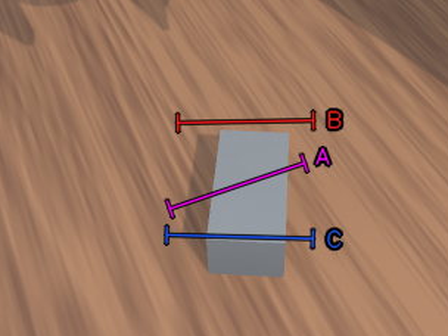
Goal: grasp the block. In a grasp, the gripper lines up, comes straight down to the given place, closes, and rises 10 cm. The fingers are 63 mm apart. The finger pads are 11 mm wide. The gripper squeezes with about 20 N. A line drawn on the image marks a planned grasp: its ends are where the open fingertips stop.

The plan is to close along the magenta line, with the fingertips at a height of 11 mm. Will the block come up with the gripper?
Yes
